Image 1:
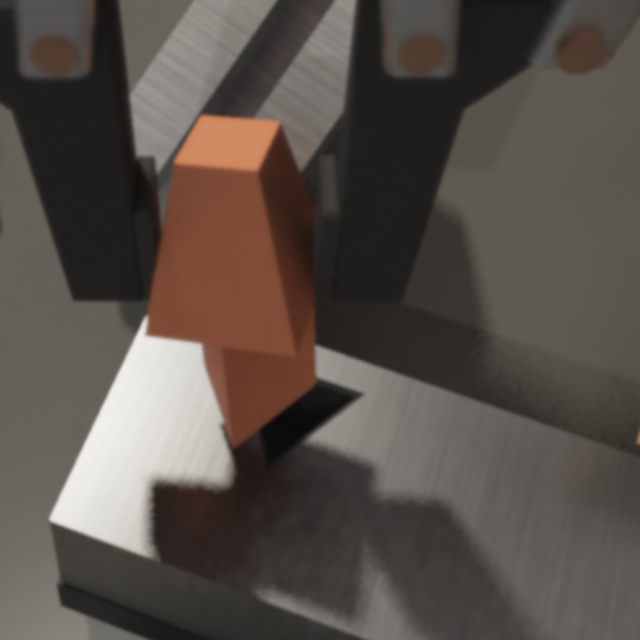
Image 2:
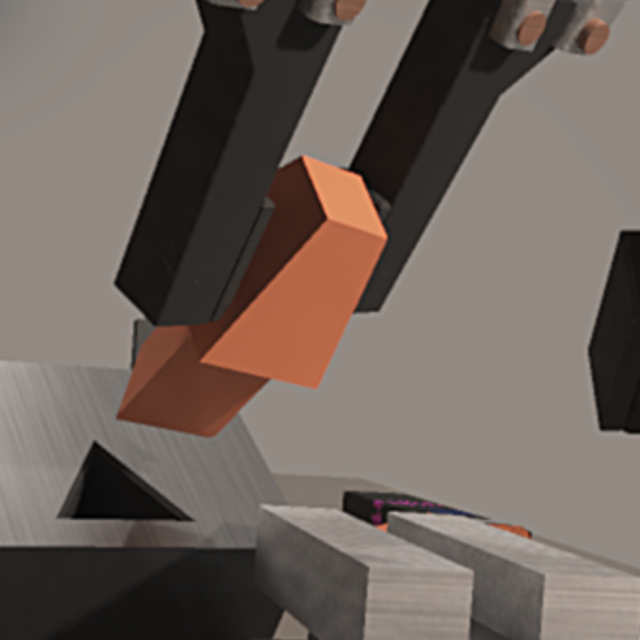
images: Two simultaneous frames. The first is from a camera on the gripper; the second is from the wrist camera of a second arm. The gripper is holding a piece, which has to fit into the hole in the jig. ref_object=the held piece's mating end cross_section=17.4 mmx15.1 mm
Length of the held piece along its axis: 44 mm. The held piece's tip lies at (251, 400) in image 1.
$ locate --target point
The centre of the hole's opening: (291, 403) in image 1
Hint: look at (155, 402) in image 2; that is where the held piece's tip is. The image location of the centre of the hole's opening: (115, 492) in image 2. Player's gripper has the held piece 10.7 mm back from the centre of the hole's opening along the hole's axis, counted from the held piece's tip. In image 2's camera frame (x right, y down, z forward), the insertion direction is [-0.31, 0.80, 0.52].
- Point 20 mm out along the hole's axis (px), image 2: (154, 377)
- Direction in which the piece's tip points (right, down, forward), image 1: [0.08, 0.78, 0.63]
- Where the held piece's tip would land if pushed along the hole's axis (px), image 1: (245, 432)
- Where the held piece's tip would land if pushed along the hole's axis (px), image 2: (135, 460)
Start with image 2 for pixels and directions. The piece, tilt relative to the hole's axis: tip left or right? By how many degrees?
19° left
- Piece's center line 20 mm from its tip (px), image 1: (241, 295)
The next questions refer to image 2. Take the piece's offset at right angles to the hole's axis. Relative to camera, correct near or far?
Near
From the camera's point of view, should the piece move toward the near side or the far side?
Toward the near side.
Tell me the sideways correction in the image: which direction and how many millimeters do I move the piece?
Left, 1 mm
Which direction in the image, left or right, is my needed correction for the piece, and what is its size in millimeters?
Left, 1 mm
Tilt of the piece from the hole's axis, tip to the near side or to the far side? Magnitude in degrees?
7° to the far side
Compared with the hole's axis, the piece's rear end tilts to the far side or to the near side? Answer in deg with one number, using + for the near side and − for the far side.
7
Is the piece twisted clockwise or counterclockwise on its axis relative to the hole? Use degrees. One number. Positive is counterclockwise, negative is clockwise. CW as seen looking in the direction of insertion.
4
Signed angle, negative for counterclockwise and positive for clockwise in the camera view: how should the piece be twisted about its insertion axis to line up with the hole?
4°
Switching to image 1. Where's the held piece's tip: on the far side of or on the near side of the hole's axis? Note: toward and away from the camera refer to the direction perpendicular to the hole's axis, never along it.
Near side
